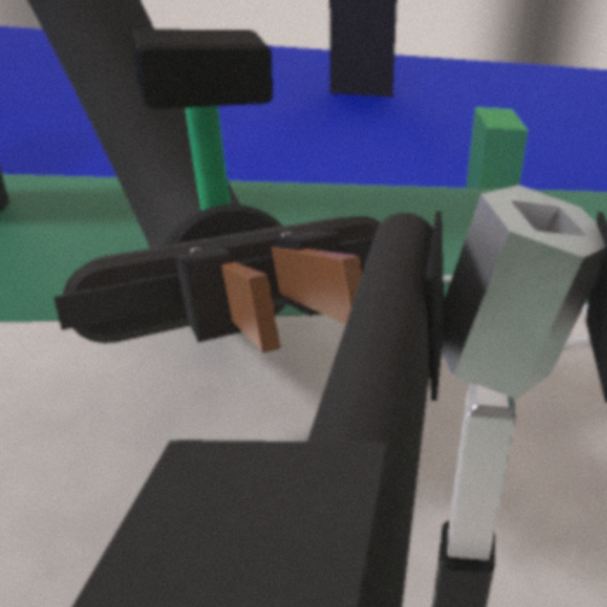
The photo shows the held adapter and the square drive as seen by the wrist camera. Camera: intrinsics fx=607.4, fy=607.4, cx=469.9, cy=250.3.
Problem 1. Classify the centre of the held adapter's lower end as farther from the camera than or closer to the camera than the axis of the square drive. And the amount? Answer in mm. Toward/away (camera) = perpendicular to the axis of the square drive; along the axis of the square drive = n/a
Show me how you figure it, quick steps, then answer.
Leading end at [491, 354], square drive at [492, 394]
Gap along the axis ≈ 13.2 mm
Pushed straight on, it lands at [482, 408]
Its miss has a component of 15.1 px closer to the camera
Scale that way ≈ 3.57 px/mm
Offset = 15.1 / 3.57 = 4.2 mm
Final answer: Closer, 4.2 mm

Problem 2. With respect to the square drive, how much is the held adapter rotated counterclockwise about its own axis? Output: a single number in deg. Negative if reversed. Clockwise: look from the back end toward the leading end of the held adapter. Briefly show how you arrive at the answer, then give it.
Across its leading end, its midline runs from [441, 354] to [536, 354]
Matched to the square drive, that would run from [438, 340] to [542, 368]
So it's rolled about 23° counterclockwise
Final answer: 23

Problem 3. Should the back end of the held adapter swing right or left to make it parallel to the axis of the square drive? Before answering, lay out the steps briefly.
Leading end at [491, 354]
20 mm back along its center line: [529, 262]
If it were straight, that would be at [505, 259]
The difference has a component of 24.1 px right
At about 6.04 px/mm, that's 24.1 / 6.04 = 4.0 mm
Its back end leans asin(4.0 / 20) = 12° that way, so its leading end points left
Final answer: Left
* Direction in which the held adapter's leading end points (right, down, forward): [-0.30, 0.84, 0.45]
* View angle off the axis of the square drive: 48°
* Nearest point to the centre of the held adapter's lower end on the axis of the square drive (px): [500, 341]
